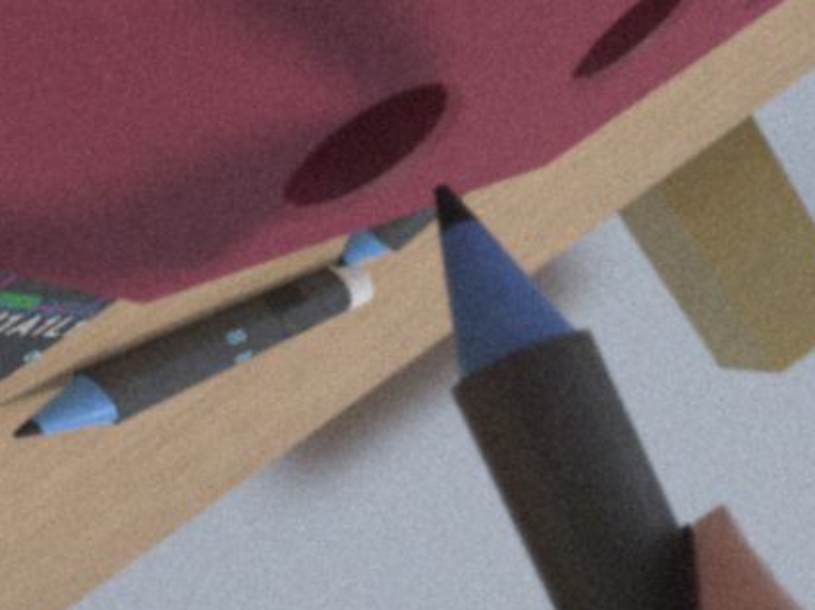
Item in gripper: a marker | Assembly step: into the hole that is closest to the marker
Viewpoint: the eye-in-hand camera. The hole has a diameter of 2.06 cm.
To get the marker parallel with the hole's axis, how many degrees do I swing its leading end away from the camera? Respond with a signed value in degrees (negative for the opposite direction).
-10

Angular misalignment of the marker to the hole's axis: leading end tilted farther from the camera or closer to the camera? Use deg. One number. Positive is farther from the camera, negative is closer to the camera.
10

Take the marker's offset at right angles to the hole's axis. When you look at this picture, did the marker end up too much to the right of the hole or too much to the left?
right

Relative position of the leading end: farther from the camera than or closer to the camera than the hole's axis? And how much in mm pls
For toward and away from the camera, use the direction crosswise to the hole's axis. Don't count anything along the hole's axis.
closer, 0.8 mm

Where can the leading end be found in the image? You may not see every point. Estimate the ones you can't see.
(440, 187)

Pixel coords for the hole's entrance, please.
(375, 156)

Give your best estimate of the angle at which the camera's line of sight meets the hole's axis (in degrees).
73°

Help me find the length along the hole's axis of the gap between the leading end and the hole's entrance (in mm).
6.3 mm

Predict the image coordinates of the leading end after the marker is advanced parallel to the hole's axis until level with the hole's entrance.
(401, 134)
